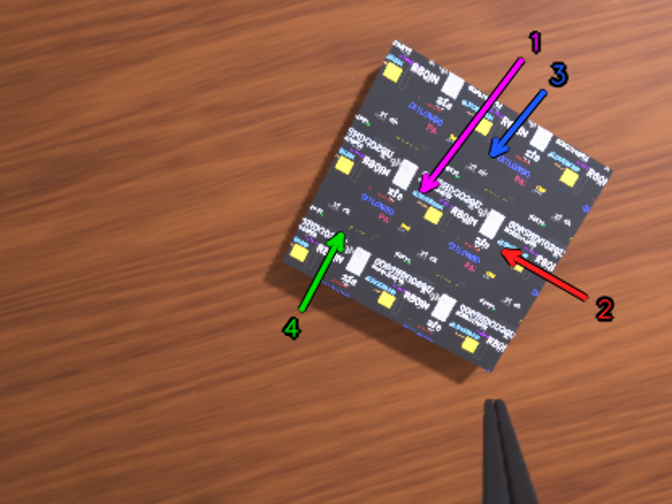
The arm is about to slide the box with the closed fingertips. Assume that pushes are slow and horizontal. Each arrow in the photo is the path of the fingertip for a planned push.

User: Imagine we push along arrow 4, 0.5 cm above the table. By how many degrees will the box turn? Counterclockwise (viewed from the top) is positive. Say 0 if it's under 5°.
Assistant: -10
